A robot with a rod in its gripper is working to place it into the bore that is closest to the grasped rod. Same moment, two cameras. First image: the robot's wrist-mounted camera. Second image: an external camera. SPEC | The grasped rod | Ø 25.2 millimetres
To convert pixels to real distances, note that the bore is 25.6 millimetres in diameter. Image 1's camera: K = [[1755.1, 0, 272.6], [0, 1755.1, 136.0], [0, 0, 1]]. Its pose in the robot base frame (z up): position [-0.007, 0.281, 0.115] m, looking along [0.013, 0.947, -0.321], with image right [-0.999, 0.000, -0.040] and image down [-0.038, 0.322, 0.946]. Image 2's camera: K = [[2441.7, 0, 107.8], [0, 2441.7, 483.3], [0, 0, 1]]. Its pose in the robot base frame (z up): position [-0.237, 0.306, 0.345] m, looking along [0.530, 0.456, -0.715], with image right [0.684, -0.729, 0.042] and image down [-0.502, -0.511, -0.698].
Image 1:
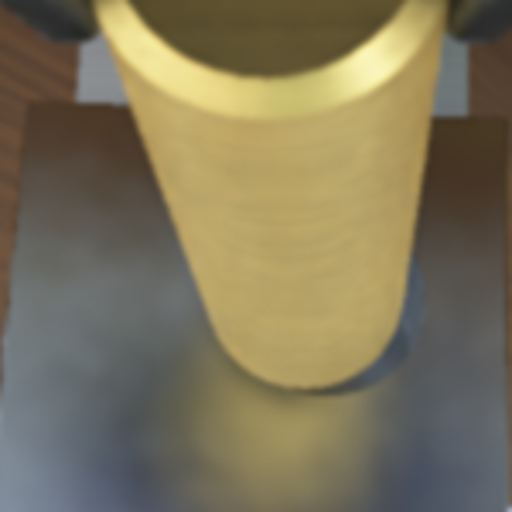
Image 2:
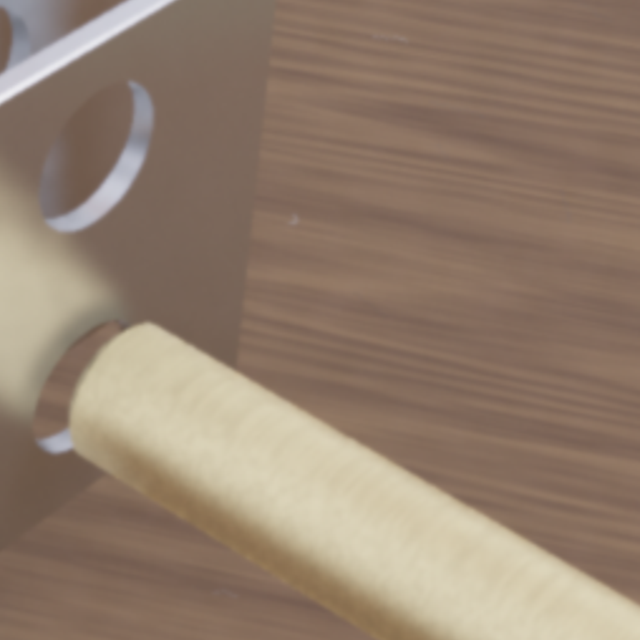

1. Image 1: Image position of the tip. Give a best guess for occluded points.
(305, 293)
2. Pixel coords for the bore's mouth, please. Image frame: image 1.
(327, 298)
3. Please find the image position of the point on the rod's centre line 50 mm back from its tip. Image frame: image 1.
(294, 190)
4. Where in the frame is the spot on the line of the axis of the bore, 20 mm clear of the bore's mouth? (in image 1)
(332, 260)
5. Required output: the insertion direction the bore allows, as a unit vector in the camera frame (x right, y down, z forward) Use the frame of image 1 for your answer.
[0.00, 0.32, 0.95]
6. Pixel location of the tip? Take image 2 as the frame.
(110, 385)
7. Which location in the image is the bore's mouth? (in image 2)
(85, 386)
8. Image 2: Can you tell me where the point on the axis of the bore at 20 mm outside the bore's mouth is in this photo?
(173, 446)
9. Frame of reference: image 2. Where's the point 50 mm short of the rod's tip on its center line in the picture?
(346, 527)
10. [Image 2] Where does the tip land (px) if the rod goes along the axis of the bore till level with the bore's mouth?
(98, 377)
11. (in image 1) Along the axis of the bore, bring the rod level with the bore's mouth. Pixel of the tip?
(304, 298)
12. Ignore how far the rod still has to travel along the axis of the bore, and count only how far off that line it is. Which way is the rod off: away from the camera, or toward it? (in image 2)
away
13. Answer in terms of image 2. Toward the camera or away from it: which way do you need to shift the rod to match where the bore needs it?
Toward
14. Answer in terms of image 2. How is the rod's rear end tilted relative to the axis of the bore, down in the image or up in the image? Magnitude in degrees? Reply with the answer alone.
Up, 3°
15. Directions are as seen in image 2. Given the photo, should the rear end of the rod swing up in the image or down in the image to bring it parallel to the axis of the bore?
Down
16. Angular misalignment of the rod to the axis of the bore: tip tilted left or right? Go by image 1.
Right
